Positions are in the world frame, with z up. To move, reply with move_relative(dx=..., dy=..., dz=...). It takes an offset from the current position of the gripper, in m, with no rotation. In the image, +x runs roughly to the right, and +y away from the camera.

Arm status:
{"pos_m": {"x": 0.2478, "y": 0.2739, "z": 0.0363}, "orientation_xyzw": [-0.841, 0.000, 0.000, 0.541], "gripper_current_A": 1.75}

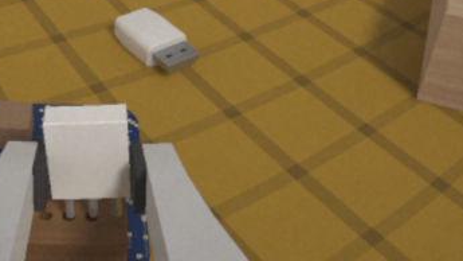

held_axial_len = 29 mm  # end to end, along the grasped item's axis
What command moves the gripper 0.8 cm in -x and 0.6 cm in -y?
move_relative(dx=-0.0080, dy=-0.0060, dz=0.0000)

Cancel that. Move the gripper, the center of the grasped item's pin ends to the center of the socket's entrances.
move_relative(dx=-0.0056, dy=0.0008, dz=-0.0017)
